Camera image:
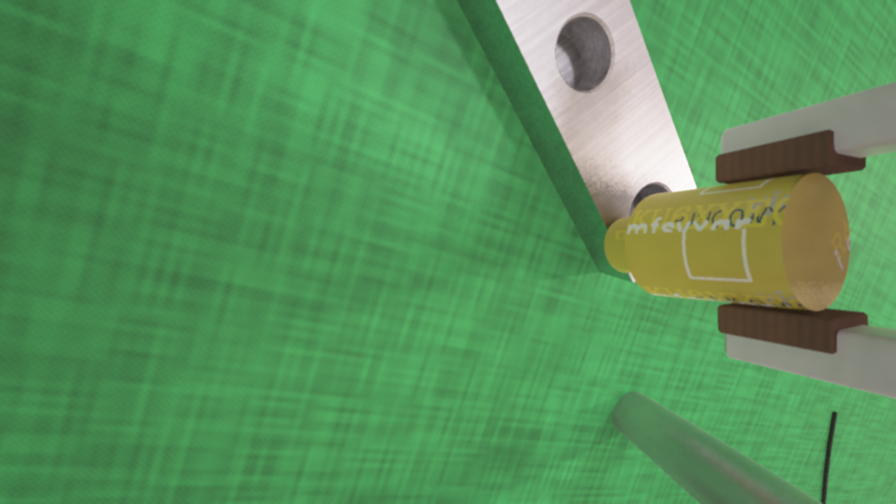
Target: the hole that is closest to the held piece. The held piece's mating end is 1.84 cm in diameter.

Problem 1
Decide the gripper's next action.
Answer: Swing the held piece's back end 10° down in the image and 2° toward the camera, pivoting on its tip. Shift the held piece 12.4 mm up in the image and 12.5 mm away from the camera. Then guide it straight in.
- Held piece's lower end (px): (623, 245)
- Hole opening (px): (653, 213)
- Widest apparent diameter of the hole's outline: 59 px
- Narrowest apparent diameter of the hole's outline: 42 px
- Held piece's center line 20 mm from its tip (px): (682, 244)
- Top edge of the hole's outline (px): (659, 184)
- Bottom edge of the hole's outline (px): (646, 241)
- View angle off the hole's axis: 50°
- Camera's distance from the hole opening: 14.3 cm
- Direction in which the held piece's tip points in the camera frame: [-0.40, 0.00, 0.92]
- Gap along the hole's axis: 1.8 mm
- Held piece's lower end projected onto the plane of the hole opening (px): (619, 244)
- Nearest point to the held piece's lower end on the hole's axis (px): (657, 213)
